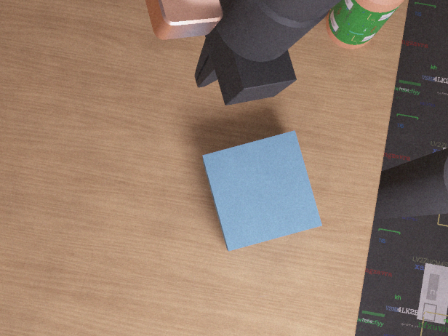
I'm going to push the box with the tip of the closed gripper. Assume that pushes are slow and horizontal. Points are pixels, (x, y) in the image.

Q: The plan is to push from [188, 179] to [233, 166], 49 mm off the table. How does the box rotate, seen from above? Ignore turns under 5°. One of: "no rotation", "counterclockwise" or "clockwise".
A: clockwise
